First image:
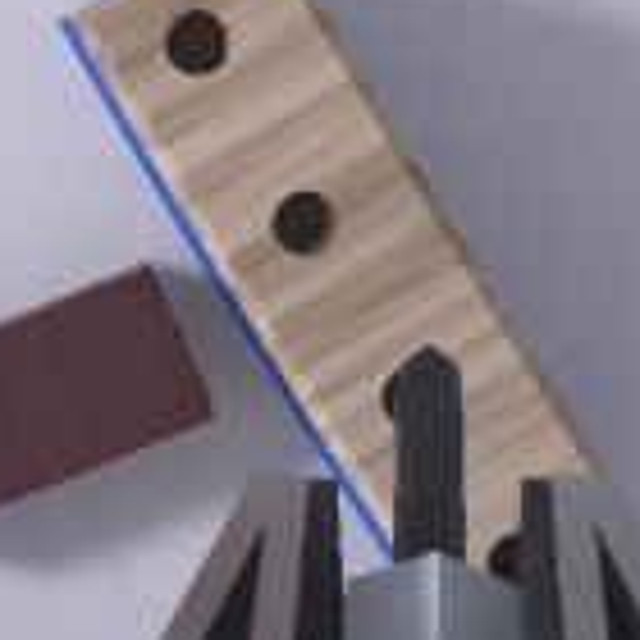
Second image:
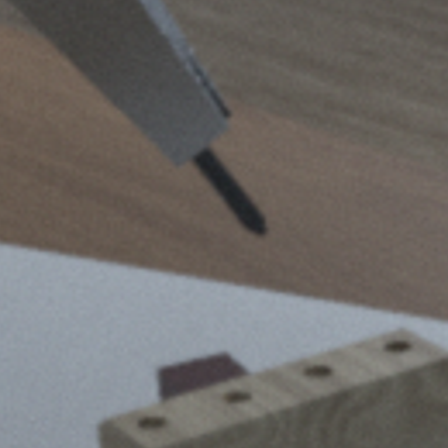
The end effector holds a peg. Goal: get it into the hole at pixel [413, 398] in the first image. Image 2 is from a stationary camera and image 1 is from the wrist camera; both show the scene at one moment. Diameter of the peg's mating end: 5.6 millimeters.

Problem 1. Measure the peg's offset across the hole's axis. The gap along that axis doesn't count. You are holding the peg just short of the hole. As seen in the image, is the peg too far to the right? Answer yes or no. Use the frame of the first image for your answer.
No
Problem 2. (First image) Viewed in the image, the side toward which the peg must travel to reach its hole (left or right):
Right
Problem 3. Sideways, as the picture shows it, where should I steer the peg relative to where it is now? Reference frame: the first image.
Further right
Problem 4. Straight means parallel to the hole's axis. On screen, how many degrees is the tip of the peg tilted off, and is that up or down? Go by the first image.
33°, up
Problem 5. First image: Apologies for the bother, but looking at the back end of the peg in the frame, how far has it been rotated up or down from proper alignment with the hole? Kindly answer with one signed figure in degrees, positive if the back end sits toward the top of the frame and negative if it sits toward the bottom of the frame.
-33°
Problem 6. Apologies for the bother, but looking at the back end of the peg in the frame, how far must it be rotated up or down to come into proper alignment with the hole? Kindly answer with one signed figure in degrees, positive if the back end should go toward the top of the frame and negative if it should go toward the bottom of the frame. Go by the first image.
+33°
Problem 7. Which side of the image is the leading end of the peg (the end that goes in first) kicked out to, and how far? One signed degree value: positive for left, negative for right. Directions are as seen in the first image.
-7°
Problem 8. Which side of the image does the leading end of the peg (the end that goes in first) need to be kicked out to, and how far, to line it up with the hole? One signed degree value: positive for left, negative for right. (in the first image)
7°
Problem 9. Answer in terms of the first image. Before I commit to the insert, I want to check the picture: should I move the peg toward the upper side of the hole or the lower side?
Move it toward the lower side in the picture.
